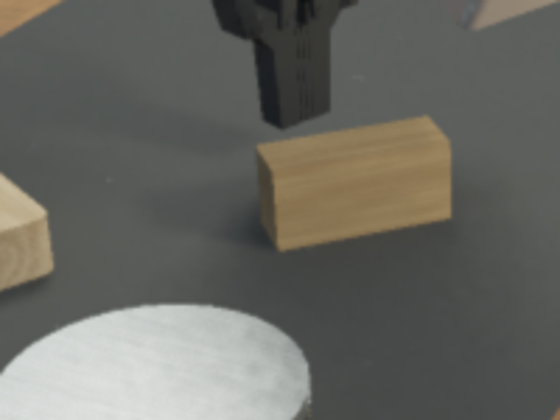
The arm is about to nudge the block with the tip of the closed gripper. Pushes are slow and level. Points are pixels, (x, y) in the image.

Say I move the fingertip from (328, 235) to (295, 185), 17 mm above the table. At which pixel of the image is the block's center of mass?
(354, 182)

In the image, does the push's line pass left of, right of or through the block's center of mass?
Left of it

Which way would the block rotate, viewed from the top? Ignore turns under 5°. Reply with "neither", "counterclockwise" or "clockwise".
clockwise
